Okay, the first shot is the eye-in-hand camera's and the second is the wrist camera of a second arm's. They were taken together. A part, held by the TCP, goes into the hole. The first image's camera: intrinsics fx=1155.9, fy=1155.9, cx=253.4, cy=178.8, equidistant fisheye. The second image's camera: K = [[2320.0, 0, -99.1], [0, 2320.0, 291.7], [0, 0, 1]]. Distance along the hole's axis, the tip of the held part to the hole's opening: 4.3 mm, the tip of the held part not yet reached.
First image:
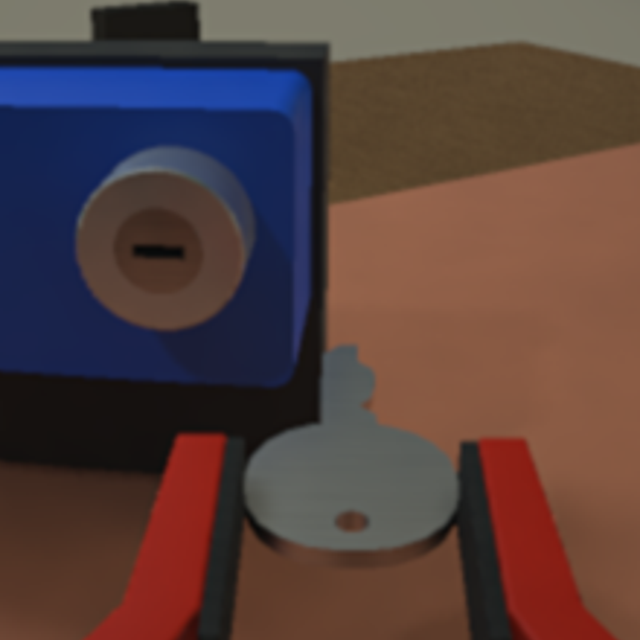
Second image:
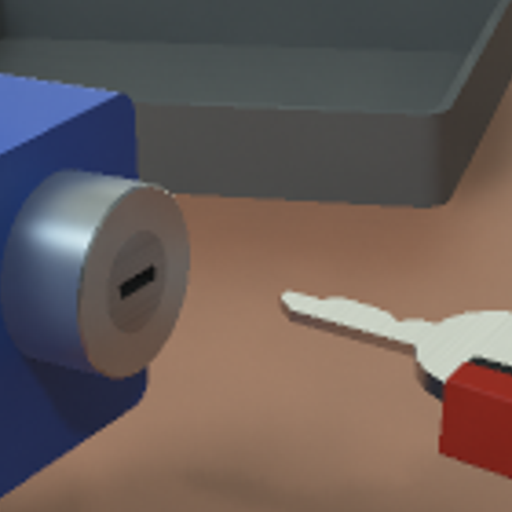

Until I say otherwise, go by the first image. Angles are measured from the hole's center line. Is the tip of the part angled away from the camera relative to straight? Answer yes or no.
no
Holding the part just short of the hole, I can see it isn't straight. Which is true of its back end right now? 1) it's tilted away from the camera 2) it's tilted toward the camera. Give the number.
1
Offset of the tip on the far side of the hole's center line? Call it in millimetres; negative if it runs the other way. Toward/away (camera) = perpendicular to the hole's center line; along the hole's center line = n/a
3.3
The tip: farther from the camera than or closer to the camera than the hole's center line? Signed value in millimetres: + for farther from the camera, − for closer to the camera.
3.3
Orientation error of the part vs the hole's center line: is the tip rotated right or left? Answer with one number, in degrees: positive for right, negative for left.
-5.0
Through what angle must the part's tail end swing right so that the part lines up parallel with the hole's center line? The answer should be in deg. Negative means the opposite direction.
-5.0
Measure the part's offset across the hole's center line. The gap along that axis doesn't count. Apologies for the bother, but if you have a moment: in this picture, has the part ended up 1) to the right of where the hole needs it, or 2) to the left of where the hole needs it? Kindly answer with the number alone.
1
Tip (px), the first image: [349, 349]
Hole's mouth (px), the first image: [158, 251]
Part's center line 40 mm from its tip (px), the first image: [351, 521]
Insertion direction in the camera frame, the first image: [0.12, -0.27, 0.95]
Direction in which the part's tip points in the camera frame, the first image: [0.06, -0.37, 0.93]
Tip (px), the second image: [283, 299]
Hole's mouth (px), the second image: [137, 282]
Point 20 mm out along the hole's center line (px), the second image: [270, 311]
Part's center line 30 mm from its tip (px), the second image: [487, 357]
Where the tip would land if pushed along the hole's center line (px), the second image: [257, 293]
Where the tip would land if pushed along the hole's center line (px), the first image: [350, 337]
